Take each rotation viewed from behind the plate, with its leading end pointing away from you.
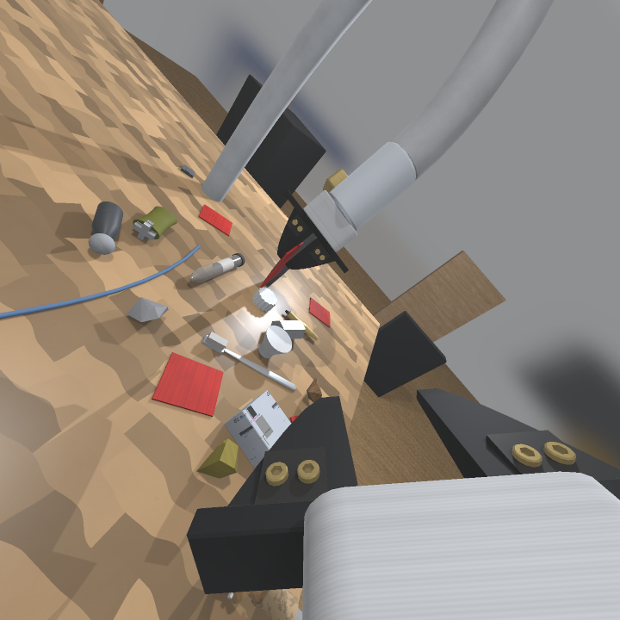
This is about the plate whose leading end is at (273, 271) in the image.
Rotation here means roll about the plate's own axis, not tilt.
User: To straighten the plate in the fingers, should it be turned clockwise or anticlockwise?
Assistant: anticlockwise

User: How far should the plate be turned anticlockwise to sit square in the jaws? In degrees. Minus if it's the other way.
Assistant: 11
